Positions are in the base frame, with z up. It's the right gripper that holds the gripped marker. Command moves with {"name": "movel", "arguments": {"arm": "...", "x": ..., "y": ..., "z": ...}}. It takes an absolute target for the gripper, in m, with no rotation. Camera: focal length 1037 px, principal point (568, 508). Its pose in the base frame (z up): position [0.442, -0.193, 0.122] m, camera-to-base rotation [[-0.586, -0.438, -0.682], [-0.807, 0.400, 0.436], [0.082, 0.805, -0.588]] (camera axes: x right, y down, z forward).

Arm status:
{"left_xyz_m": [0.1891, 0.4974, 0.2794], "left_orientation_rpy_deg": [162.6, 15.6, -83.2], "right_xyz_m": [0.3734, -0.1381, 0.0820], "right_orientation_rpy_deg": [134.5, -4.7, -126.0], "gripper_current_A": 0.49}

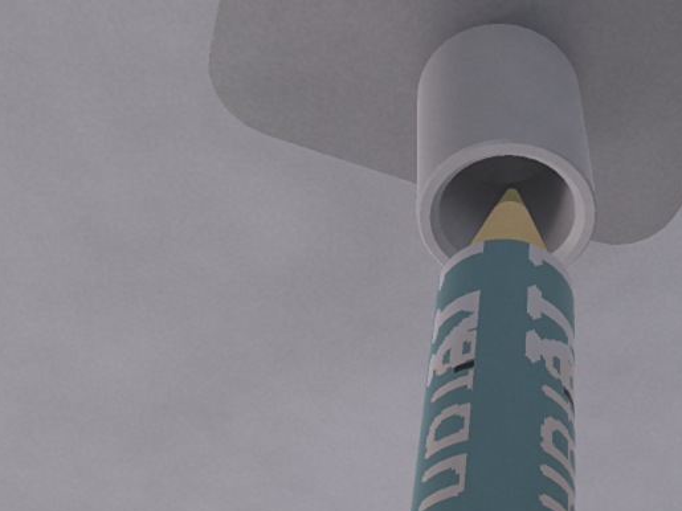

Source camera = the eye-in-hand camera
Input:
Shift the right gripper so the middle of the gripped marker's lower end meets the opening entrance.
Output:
{"name": "movel", "arguments": {"arm": "right", "x": 0.3641, "y": -0.1306, "z": 0.0721}}

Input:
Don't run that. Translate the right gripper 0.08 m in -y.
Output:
{"name": "movel", "arguments": {"arm": "right", "x": 0.3734, "y": -0.2181, "z": 0.0820}}
